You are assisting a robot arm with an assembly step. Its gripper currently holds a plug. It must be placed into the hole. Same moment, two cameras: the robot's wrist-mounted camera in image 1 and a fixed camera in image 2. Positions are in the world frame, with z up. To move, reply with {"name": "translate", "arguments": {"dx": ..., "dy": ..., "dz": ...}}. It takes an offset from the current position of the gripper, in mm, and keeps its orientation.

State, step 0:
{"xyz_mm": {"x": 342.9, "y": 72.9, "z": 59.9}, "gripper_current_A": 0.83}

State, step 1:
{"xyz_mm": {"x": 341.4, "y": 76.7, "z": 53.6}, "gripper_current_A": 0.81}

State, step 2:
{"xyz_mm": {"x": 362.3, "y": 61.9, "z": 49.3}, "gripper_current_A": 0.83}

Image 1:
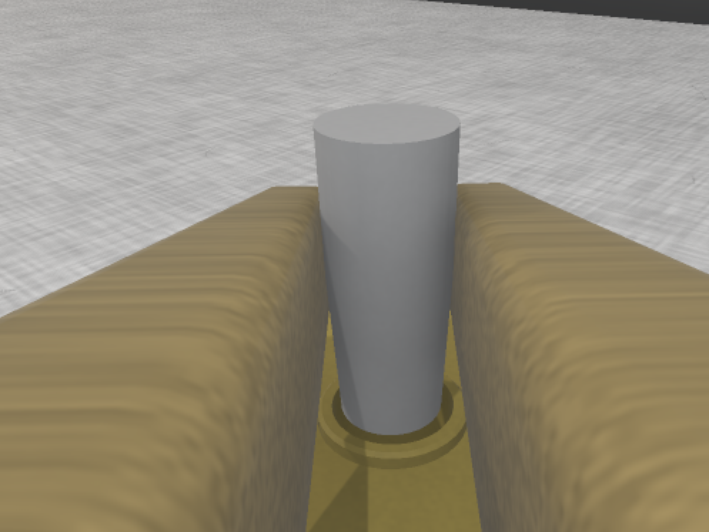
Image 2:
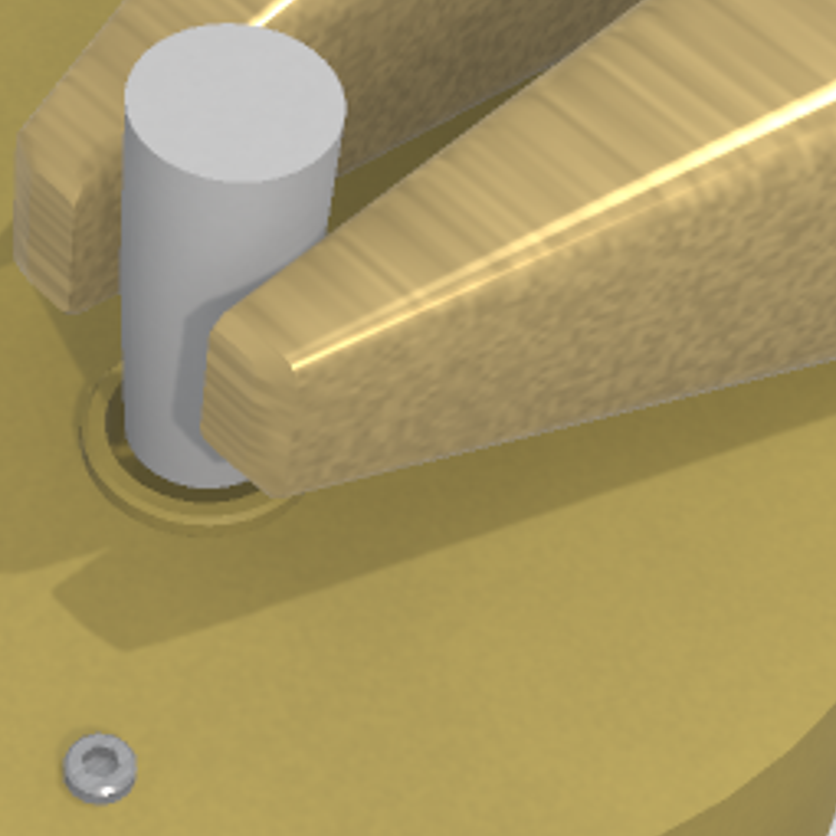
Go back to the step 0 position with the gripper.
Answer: {"name": "translate", "arguments": {"dx": -19.4, "dy": 11.0, "dz": 10.6}}
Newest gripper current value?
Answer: 0.83 A
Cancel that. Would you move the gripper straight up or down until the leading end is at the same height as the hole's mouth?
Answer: {"name": "translate", "arguments": {"dx": 0.0, "dy": 0.0, "dz": -0.2}}
